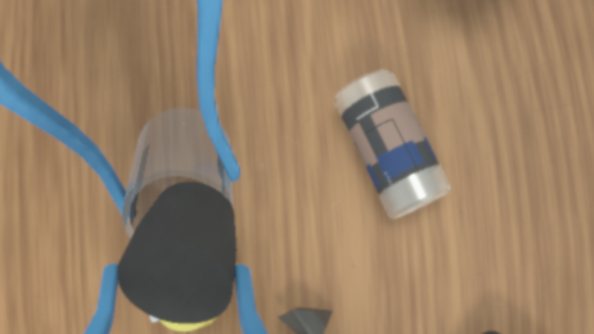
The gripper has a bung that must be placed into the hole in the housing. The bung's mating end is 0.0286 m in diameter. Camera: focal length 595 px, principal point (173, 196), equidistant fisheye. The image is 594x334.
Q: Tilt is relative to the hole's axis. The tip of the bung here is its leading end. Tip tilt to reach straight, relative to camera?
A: 5° away from the camera.

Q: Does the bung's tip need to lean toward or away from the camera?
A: It needs to lean away from the camera.

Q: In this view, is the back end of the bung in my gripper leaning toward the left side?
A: Yes

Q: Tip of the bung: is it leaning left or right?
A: Right.

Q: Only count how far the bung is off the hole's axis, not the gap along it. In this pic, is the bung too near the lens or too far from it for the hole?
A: Too near

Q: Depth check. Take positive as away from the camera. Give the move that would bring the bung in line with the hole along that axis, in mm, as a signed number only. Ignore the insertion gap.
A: +3.4
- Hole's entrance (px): (177, 218)
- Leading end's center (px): (194, 214)
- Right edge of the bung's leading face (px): (234, 220)
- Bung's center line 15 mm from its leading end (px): (184, 248)
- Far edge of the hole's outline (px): (175, 255)
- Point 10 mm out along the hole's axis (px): (176, 238)
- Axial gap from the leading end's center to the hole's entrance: 0.0023 m
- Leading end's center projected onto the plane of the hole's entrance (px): (195, 209)
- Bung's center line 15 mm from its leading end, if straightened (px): (193, 245)
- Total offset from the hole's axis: 0.0059 m
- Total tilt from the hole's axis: 10°
